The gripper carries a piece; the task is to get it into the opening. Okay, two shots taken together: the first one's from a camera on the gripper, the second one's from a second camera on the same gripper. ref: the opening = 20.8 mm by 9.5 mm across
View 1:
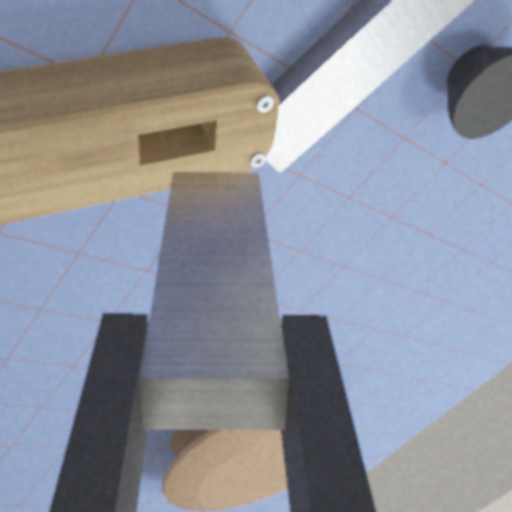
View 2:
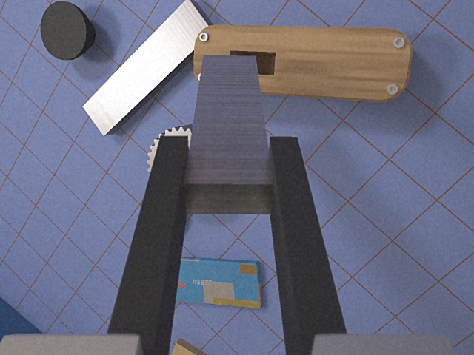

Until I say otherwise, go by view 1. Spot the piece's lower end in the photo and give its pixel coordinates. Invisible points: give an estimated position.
[215, 190]
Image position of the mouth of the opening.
[178, 143]
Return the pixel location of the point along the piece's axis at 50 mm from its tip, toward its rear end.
[215, 289]
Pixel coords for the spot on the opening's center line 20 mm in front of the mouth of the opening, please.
[205, 195]
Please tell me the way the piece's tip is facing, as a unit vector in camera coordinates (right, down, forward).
[-0.01, -0.58, 0.82]
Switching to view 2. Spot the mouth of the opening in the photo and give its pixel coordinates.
[251, 62]
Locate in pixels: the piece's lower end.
[229, 66]
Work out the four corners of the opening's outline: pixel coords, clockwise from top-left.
[229, 50], [275, 52], [273, 75], [228, 72]
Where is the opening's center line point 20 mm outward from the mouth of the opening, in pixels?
[236, 60]
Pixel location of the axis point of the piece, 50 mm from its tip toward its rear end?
[229, 128]
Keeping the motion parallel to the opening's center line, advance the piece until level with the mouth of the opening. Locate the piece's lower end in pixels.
[247, 68]
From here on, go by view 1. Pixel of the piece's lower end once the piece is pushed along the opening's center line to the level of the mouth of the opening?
[185, 133]
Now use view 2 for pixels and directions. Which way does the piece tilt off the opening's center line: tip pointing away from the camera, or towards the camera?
Away
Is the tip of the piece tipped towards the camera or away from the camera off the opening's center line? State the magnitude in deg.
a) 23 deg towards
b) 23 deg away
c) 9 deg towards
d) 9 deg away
b
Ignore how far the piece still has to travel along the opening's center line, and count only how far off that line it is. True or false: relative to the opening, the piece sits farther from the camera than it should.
True
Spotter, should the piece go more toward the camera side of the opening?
Yes
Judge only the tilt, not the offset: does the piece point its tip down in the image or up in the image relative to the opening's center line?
Up
